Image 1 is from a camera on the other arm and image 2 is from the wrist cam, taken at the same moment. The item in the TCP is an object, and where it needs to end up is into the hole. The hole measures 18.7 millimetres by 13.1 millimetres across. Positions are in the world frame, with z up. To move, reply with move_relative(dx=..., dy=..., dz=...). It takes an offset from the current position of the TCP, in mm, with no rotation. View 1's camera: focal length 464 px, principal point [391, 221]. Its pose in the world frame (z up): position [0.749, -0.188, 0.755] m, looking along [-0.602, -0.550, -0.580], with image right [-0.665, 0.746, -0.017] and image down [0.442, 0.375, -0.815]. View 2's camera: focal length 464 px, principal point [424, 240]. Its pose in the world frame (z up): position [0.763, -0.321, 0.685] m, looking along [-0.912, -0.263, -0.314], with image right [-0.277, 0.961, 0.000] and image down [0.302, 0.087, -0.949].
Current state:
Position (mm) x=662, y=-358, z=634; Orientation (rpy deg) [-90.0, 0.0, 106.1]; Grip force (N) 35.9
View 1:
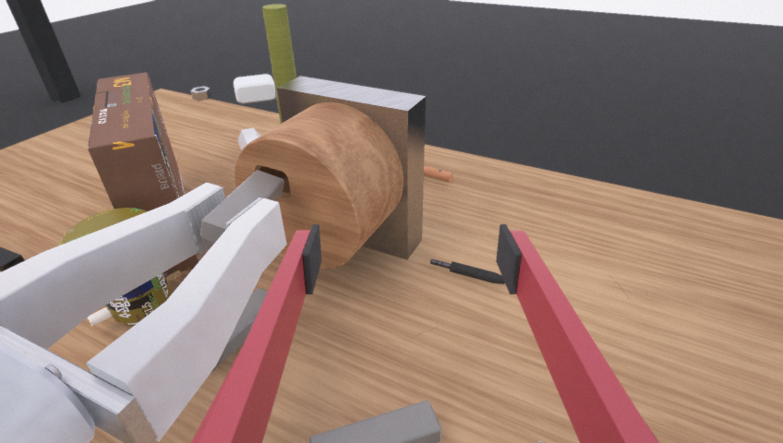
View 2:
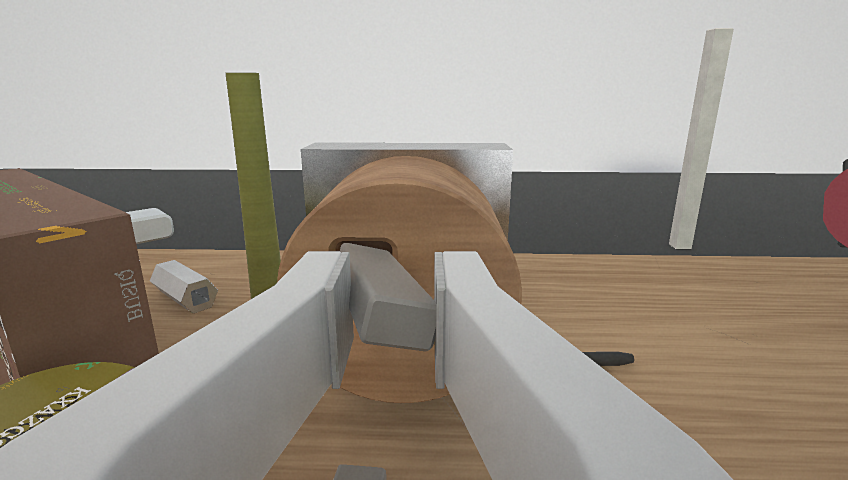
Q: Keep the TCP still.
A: move_relative(dx=0, dy=0, dz=0)

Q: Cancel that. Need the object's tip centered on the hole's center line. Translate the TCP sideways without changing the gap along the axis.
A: move_relative(dx=0, dy=0, dz=-1)
